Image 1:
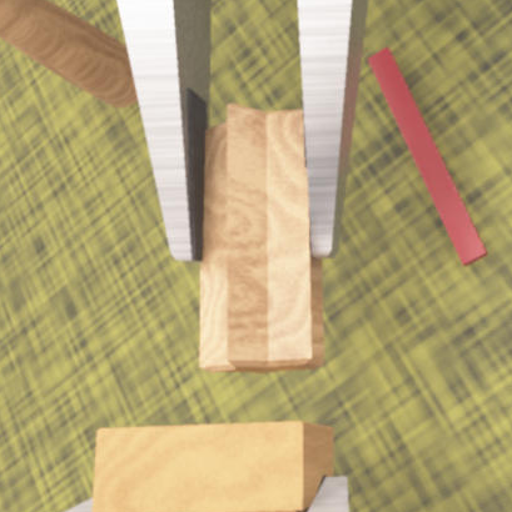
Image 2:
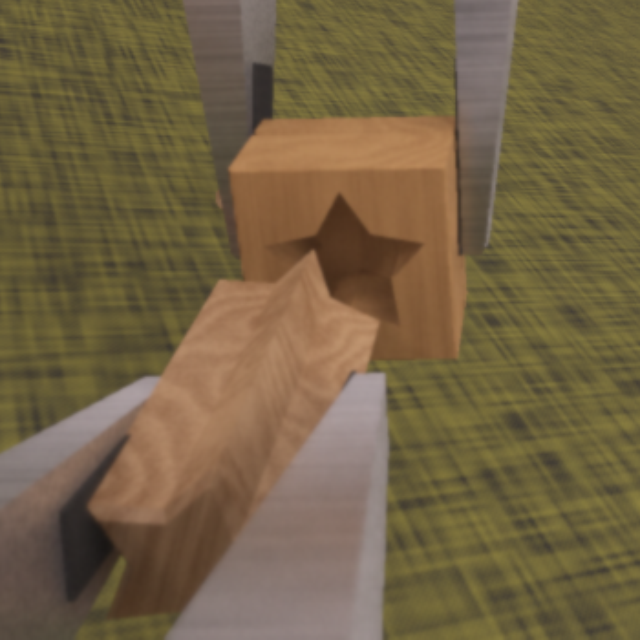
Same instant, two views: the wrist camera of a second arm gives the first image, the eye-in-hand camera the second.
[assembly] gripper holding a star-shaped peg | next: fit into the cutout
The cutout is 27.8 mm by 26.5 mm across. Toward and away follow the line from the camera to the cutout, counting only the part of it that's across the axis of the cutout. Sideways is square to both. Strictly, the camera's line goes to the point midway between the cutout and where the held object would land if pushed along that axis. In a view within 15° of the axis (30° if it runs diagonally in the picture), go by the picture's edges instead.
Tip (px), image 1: [265, 369]
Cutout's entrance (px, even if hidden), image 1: [230, 427]
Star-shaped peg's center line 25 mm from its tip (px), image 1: [264, 254]
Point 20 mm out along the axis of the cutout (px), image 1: [232, 330]
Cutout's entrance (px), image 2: [346, 268]
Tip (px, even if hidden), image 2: [295, 319]
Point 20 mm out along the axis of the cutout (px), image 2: [322, 332]
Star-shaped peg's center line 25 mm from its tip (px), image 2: [257, 410]
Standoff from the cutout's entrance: 11.9 mm
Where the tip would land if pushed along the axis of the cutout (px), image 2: [311, 282]
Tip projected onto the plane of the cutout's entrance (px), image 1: [264, 426]
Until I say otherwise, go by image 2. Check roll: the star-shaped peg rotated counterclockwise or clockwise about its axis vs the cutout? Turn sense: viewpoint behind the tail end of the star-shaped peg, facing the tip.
Clockwise
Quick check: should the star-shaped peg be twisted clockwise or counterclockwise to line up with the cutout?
counterclockwise
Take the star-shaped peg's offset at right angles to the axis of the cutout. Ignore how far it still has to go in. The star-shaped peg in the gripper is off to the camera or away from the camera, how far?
Away from the camera, 5.0 mm.
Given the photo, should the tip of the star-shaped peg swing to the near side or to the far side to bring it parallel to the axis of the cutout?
Near side
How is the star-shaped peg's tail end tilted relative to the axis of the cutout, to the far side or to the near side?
Near side
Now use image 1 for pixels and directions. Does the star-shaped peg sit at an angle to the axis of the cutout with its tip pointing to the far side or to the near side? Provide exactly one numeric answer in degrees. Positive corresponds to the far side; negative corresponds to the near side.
2
